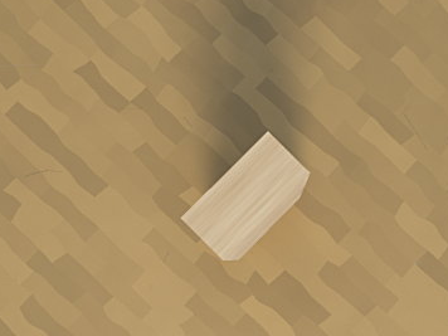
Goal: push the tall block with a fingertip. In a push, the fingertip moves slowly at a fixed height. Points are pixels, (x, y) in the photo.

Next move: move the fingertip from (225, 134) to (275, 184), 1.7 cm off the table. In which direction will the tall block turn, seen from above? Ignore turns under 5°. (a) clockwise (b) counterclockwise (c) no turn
a
